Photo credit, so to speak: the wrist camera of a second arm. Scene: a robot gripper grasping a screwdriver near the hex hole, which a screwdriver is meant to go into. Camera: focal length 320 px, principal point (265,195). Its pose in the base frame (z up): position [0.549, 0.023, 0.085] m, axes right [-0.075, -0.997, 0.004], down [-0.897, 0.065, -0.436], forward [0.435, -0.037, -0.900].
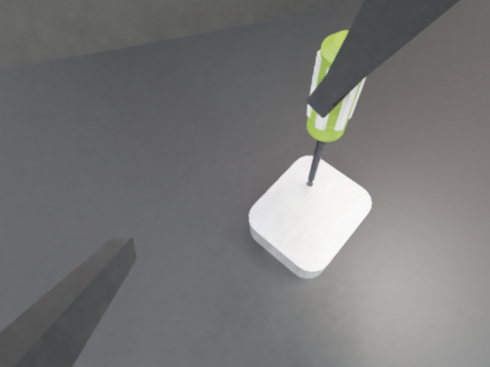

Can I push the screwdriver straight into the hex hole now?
Yes. It's lined up and straight, so slide it straight in.
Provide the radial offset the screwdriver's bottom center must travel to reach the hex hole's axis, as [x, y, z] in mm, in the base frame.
[0.1, -0.1, 0.0]
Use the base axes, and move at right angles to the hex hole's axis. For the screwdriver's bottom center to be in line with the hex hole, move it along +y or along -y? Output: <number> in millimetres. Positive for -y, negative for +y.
+0.1
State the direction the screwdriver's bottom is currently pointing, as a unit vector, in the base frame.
[0.00, 0.00, -1.00]
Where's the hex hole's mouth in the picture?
(309,183)
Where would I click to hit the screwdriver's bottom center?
(310,179)
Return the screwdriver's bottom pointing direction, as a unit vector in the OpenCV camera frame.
[0.00, 0.44, 0.90]
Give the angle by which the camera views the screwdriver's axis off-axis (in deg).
30°
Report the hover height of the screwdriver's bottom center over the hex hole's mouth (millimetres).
4.5 mm
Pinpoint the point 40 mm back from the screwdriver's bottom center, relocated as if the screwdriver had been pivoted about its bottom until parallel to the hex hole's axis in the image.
(324,130)
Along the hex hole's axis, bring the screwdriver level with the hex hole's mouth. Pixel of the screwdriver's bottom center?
(309,183)
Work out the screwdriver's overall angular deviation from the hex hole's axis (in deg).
0°
